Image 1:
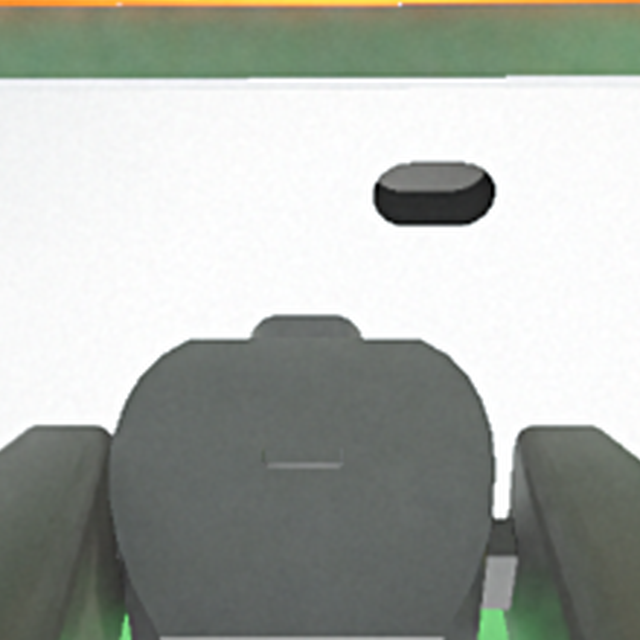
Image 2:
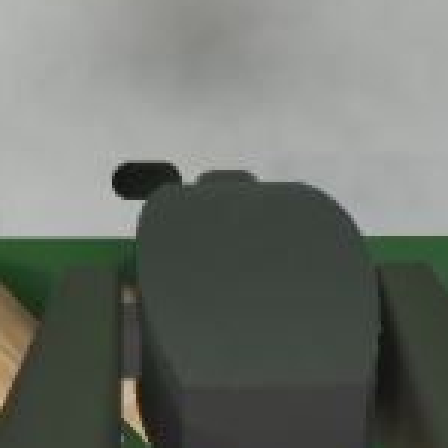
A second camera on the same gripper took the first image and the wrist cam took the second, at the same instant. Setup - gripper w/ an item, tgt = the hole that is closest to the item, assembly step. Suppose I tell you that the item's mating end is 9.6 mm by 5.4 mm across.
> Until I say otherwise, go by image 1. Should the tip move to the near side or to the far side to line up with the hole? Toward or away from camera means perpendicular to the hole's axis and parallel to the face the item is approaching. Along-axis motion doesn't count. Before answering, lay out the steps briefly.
Image 1: tip at [306, 337], hole at [434, 195]
Image 2: tip at [226, 186], hole at [146, 181]
Let g be the gap along the axis, d the offset away from image 1's camera, and s the offset to the right in image 1
s ≈ -11.5 mm
In image 1 it looks 9.8 mm out along the axis: 0.52 g + 0.85 d + 0.08 s = 9.8
In image 2 it looks 1.0 mm out along the axis: 0.62 g - 0.78 d + 0.03 s = 1.0
Solving: g = 10.2 mm, d = 6.4 mm
Final answer: Near side

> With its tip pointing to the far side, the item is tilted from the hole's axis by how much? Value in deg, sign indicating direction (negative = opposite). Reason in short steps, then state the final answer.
If it were straight, the item would be seen about 37° from end-on
It's seen about 40° from end-on
Its rear end leans 40 - 37 = 3° to the far side, so its tip points to the near side
Final answer: -3
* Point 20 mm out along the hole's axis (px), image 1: [453, 336]
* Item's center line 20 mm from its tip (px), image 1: [304, 512]
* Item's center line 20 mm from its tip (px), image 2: [248, 303]
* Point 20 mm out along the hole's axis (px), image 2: [149, 290]
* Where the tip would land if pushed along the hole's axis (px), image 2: [218, 138]
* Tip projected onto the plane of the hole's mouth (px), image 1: [305, 267]

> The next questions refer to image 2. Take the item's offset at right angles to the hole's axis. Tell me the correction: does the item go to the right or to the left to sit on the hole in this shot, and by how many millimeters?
To the left, 11.6 millimeters

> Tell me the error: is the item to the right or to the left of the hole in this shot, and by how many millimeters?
To the right, 11.6 millimeters
